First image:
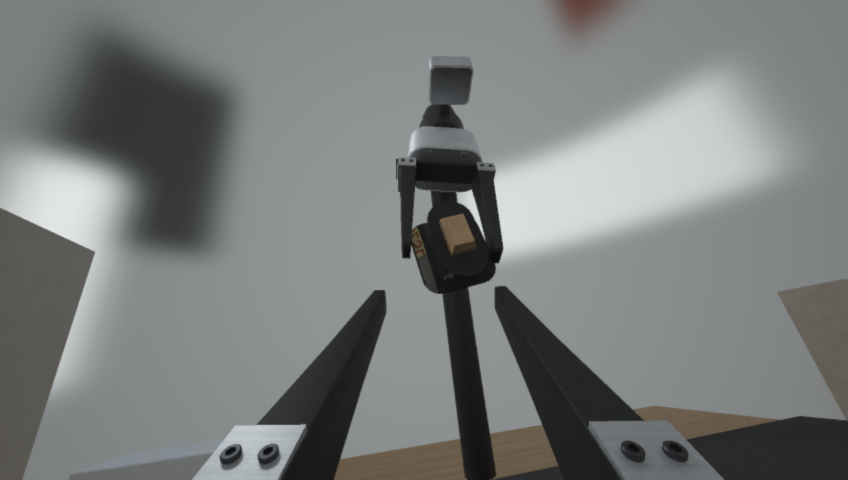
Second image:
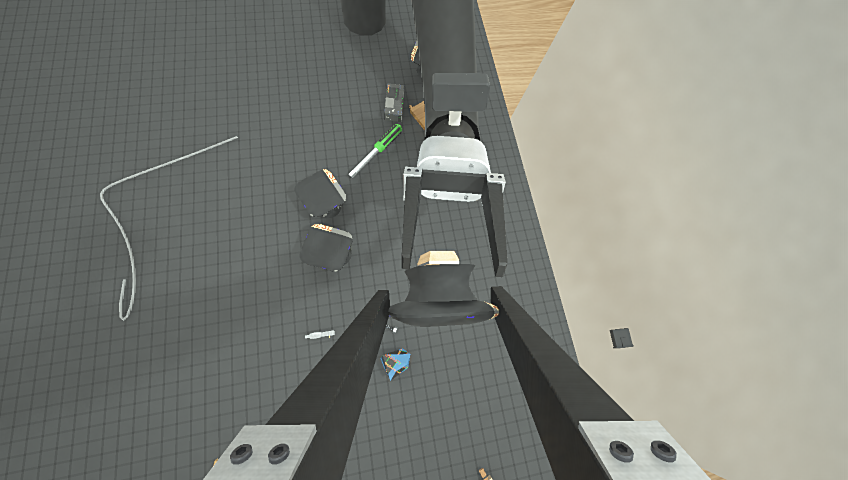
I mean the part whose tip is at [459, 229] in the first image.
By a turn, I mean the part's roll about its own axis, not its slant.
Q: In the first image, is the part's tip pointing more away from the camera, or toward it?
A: Toward
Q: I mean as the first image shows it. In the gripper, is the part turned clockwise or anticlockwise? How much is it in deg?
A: Anticlockwise, 18°
